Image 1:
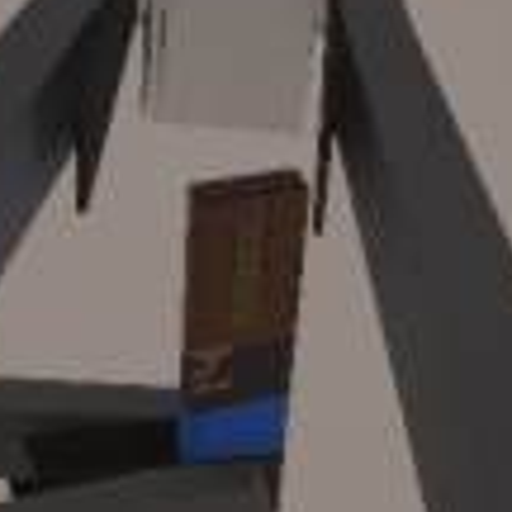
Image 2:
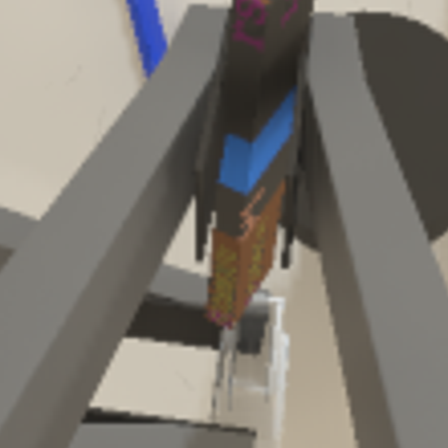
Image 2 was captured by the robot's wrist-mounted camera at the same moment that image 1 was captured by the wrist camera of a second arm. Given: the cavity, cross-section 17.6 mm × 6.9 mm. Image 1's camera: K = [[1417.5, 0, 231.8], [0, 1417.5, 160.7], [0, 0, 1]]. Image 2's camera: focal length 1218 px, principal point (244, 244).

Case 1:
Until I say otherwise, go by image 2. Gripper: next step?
Swing the gripped block's rear end 4° left, pivoting on its tip. Roll it 23° counterclockwise, as seen from its rear end. Move the gripped block 2 mm right and 4 mm toward the camera. Then push it straight in.
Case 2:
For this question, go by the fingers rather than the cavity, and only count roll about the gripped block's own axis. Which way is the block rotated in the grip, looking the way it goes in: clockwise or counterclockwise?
clockwise
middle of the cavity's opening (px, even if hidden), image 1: (225, 108)
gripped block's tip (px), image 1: (249, 184)
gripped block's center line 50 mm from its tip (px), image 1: (231, 441)
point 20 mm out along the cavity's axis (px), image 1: (217, 231)
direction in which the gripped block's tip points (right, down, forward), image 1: [0.05, -0.81, -0.58]
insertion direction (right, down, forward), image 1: [0.05, -0.85, -0.53]
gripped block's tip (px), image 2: (239, 292)
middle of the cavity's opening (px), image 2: (251, 341)
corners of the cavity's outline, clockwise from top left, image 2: (237, 301), (273, 304), (265, 384), (228, 381)
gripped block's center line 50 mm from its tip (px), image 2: (261, 108)
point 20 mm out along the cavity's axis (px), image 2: (252, 281)
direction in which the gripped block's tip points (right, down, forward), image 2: [-0.07, 0.58, 0.81]
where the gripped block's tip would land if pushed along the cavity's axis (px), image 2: (239, 322)
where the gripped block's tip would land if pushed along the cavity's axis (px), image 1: (254, 121)
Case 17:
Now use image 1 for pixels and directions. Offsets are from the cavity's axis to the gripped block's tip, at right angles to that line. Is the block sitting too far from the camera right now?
No
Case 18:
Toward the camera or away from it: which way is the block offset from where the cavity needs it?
Toward
